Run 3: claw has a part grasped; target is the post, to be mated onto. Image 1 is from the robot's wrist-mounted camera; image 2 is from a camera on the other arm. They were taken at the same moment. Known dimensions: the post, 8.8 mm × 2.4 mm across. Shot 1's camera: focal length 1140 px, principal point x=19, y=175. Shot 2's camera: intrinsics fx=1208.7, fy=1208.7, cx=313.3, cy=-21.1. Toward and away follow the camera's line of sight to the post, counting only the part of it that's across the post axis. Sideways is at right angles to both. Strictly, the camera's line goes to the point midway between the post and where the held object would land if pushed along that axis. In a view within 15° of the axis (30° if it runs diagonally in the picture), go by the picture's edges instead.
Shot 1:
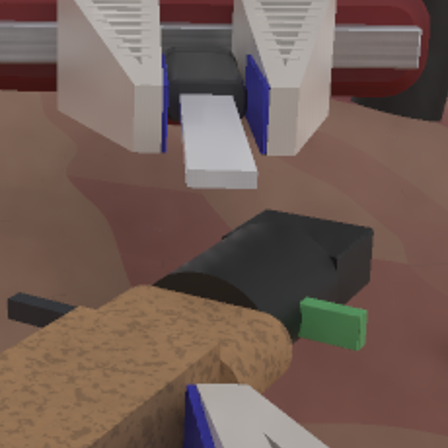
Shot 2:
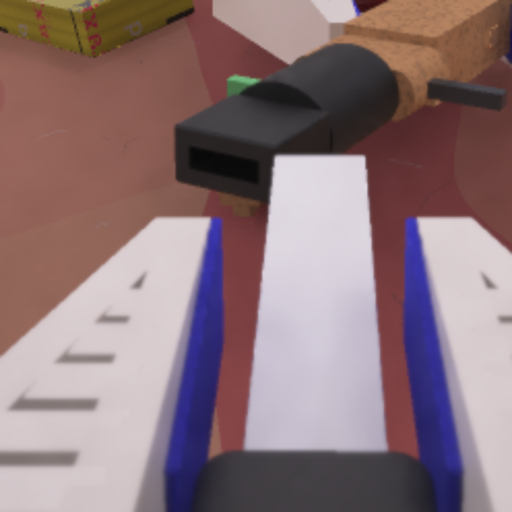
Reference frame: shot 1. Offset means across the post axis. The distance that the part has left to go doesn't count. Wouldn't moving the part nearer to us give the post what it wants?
Yes

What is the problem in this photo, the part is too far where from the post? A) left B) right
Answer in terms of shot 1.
B

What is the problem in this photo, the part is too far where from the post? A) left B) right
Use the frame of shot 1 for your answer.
B

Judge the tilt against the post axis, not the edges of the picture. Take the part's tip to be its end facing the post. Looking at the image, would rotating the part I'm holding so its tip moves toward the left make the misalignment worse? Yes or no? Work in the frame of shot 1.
No

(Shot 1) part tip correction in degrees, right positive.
-27

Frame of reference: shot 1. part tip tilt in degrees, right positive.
27
